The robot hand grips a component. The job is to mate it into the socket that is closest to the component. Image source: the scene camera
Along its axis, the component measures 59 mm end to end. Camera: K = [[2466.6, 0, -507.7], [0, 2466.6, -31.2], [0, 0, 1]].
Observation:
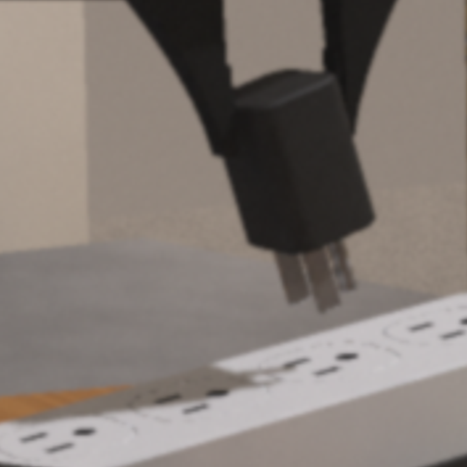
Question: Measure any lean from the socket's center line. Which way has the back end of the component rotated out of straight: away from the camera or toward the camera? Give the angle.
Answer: Toward the camera, 4°

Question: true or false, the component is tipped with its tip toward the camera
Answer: false

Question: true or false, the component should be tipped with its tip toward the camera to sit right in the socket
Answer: true

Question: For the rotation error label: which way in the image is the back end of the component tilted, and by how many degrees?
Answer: Left, 7°

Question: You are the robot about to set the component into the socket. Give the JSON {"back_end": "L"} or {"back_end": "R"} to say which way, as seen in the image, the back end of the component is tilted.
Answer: {"back_end": "L"}

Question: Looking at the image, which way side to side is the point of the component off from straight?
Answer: Right

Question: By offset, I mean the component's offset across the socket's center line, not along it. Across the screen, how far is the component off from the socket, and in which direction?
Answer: 3.2 mm to the right

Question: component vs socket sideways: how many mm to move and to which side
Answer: 3.2 mm, left

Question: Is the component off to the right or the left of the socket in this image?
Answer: The right
